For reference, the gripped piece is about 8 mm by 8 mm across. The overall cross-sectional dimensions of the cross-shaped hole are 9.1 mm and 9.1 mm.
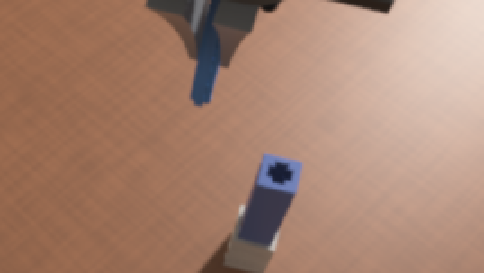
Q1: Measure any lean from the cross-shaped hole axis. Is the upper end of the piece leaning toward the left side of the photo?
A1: No

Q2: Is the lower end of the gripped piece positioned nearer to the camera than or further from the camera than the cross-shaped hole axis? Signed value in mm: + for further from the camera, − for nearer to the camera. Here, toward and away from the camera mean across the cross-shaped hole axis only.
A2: 23.3

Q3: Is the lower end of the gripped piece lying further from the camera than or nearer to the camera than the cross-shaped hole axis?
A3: Further

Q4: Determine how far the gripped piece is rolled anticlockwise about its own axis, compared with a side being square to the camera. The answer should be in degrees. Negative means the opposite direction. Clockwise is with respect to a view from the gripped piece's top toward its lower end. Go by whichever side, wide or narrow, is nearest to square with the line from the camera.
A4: -6

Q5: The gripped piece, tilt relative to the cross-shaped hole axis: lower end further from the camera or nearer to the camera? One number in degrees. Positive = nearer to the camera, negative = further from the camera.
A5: 2
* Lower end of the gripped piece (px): x=200, y=98
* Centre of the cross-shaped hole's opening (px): x=279, y=173
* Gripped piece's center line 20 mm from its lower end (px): x=208, y=61
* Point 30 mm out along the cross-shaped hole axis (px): x=300, y=122
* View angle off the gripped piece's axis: 42°
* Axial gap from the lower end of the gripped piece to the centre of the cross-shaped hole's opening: 2.7 mm
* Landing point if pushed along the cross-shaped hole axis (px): x=199, y=103
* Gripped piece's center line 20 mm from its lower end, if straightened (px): x=206, y=62
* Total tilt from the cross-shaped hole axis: 2°
